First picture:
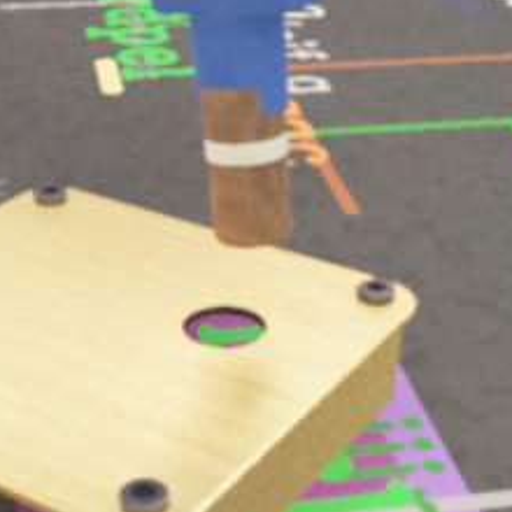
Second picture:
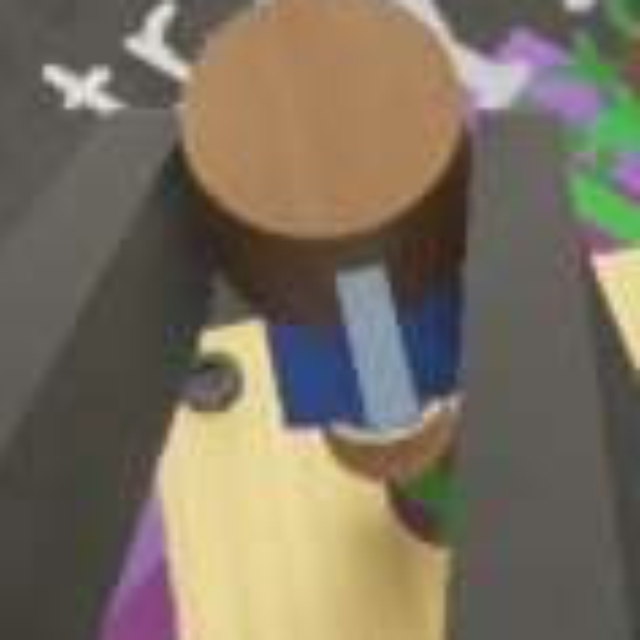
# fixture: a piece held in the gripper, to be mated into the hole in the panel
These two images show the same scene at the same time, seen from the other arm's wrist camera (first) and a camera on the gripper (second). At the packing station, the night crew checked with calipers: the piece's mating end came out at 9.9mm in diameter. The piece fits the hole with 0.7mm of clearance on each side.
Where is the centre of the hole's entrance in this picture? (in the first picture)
x=224, y=326
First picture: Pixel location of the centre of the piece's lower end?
x=253, y=236
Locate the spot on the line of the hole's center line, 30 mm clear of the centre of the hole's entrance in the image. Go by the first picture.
x=225, y=99
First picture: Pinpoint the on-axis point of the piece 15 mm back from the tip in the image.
x=244, y=117
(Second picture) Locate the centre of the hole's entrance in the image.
x=456, y=482
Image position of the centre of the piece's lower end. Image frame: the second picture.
x=387, y=420
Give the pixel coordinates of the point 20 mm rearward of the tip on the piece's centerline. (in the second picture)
x=367, y=324
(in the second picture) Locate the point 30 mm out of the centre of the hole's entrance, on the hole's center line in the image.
x=454, y=290
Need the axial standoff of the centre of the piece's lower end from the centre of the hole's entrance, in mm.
11
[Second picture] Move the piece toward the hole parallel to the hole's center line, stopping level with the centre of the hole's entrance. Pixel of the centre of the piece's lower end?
x=392, y=482
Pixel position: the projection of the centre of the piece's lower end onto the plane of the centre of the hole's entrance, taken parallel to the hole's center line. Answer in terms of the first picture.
x=251, y=312
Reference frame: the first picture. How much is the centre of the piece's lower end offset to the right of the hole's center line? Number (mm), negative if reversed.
4
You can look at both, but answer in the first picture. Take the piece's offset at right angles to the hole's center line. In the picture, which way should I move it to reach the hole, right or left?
left
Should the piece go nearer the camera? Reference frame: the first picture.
Yes
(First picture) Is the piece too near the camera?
No
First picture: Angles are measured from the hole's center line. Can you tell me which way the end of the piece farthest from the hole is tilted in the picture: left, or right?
Left
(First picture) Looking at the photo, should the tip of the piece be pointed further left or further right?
It should be pointed further left.
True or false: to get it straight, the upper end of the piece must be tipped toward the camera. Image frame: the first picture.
True
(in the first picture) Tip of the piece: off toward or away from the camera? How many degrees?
Toward, 7°
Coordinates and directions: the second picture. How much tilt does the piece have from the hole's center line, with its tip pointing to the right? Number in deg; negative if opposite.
2
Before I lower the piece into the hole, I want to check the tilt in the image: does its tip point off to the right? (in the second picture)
Yes
